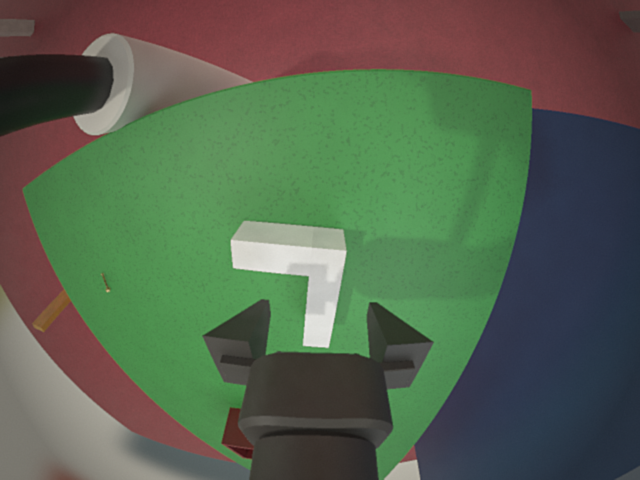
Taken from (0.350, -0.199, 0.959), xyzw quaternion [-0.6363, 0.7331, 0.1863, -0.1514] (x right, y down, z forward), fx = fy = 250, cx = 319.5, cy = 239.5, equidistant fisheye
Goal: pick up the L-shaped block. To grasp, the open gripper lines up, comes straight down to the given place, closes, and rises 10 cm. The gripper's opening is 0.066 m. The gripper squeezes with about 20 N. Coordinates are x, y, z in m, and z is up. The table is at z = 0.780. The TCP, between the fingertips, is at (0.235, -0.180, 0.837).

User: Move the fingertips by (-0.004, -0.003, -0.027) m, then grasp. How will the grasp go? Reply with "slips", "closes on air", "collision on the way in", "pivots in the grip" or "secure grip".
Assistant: secure grip
